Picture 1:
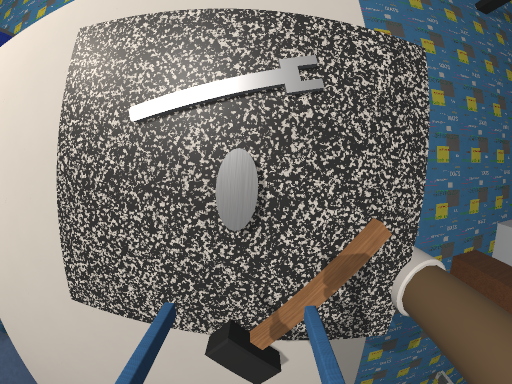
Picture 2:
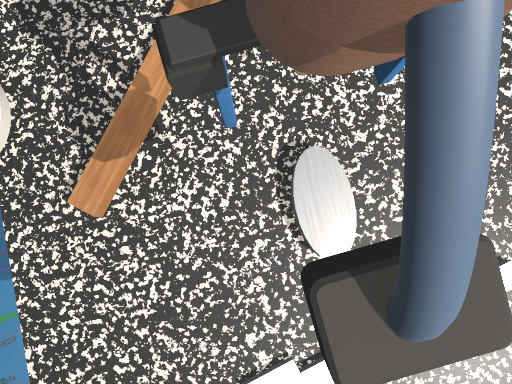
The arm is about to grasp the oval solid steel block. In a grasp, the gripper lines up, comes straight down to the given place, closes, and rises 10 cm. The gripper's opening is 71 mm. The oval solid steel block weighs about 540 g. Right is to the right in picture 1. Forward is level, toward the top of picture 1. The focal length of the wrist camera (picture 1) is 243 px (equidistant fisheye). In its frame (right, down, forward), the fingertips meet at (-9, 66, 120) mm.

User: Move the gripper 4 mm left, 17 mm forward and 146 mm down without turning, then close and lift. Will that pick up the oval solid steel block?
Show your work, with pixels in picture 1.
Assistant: Open fingertips: (212, 220) and (277, 220)
Their height above the table: 3 mm
Way in: clear.
The fingers overlap it by 23 mm from their tips.
They meet a corner or a slope.
That's too steep for friction to hold.
Answer: No.
